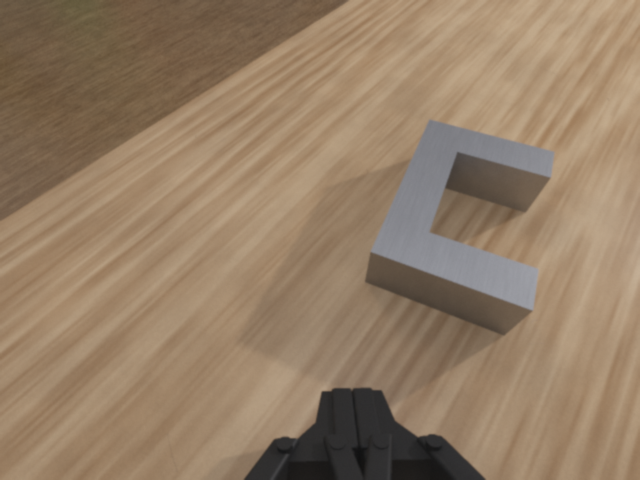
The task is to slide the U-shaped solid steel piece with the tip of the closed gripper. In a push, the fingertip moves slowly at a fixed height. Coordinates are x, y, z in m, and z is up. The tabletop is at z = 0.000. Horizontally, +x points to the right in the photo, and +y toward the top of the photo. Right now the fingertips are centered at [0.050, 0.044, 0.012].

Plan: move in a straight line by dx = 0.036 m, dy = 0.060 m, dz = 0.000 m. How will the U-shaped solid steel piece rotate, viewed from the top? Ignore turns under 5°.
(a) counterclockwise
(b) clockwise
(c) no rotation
c

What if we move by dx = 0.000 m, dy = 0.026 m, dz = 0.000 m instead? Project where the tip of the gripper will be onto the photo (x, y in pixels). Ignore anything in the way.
[348, 332]

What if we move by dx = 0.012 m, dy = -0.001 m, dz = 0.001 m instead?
[386, 403]

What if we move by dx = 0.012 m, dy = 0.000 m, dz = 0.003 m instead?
[386, 401]
